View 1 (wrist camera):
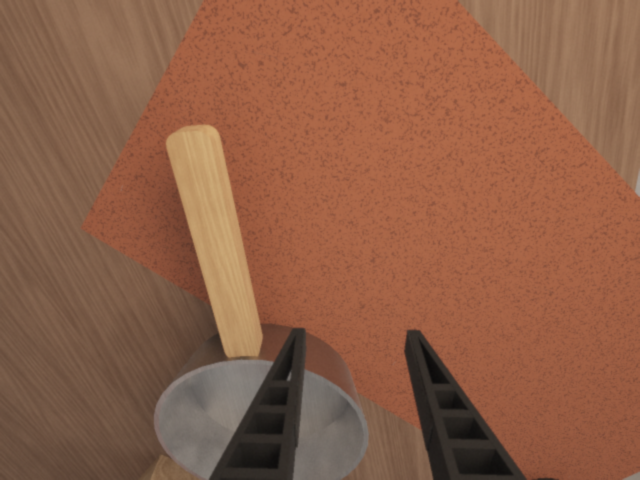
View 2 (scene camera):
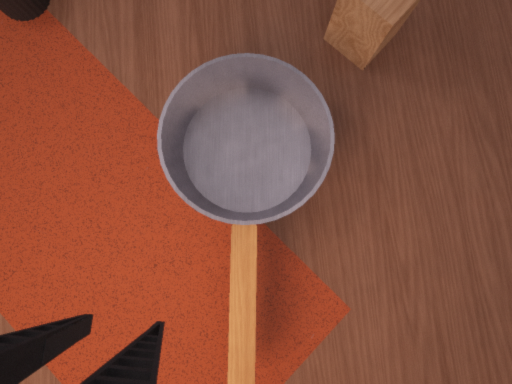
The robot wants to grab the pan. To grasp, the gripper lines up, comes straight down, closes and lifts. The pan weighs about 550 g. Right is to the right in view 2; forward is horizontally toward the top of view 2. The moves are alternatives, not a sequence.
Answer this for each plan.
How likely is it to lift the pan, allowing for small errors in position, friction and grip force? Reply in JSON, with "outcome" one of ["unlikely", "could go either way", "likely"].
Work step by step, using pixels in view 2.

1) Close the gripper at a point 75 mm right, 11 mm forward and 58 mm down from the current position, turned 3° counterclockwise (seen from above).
Open fingertips: (222, 289) and (270, 291)
Their height above the table: 43 mm
Way in: clear.
Between the pads: nothing. They close 2 mm short of it.
Answer: {"outcome": "unlikely"}

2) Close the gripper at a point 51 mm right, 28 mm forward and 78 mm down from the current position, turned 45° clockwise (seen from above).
Open fingertips: (207, 248) and (234, 283)
Their height above the table: 22 mm
Way in: a finger hits the pan at (229, 290).
Answer: {"outcome": "unlikely"}
